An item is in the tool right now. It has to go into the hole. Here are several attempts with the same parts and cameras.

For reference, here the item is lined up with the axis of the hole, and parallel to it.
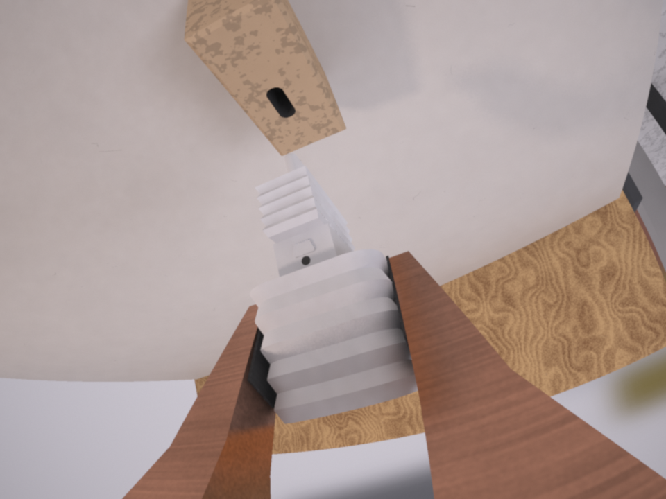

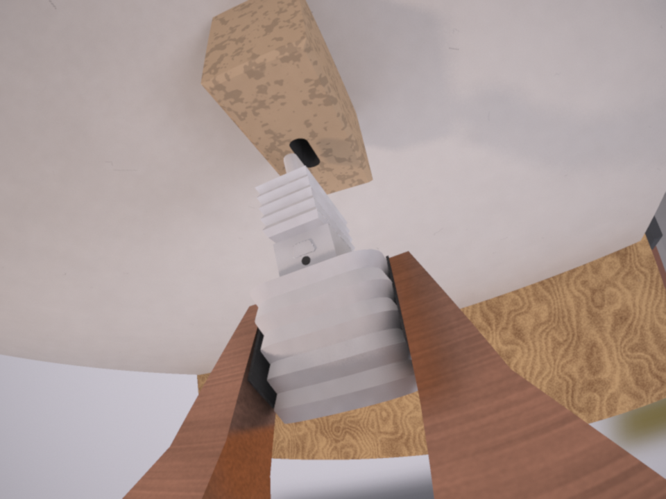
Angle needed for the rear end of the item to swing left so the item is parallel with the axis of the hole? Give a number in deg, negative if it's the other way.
6.0
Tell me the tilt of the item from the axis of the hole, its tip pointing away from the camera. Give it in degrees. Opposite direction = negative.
-0.4
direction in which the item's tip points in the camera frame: [-0.24, -0.89, 0.38]

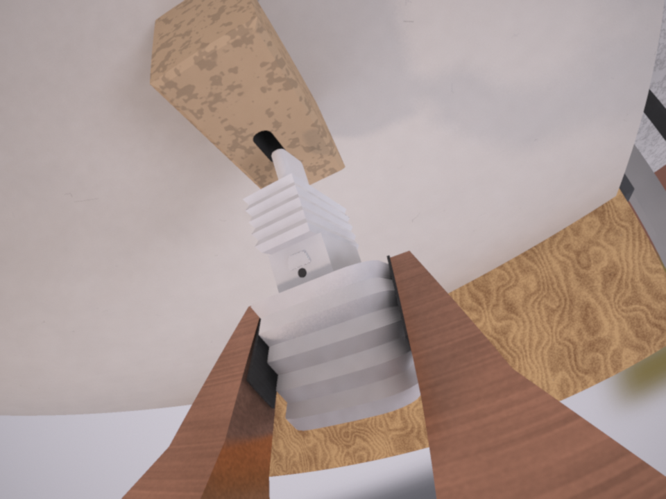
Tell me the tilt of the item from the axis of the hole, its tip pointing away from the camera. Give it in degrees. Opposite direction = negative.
-9.7
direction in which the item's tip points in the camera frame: [-0.31, -0.92, 0.24]

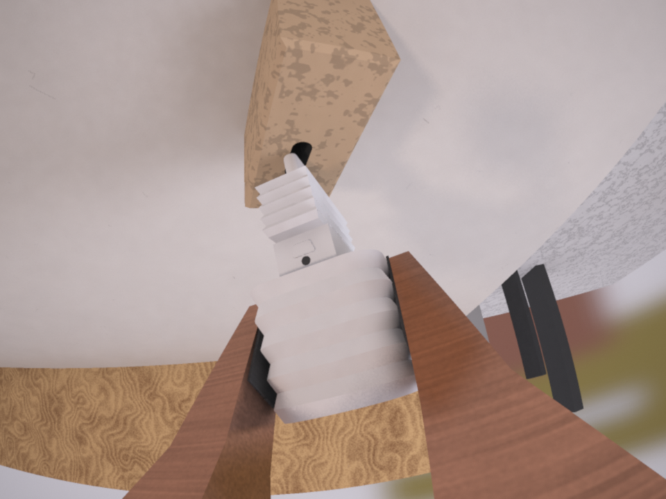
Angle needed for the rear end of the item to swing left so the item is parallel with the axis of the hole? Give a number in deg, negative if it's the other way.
6.0
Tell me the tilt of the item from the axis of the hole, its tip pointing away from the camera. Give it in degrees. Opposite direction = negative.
-2.2
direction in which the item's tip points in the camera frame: [-0.24, -0.89, 0.38]

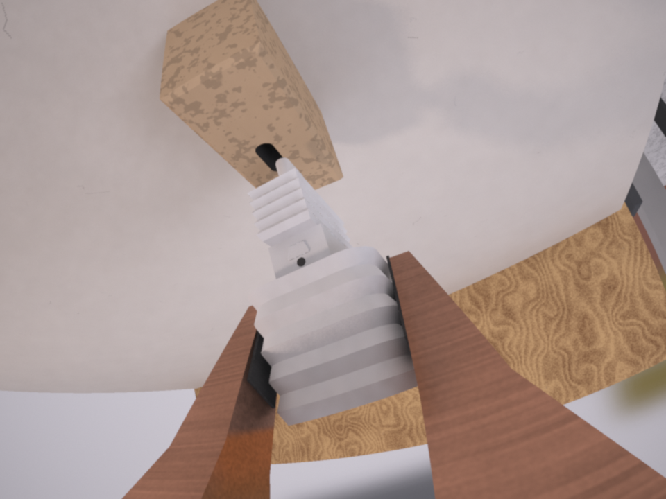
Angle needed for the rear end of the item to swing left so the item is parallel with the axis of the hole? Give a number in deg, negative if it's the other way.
2.3
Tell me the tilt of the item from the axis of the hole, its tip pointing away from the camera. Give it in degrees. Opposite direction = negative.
1.3
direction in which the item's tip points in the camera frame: [-0.29, -0.87, 0.40]
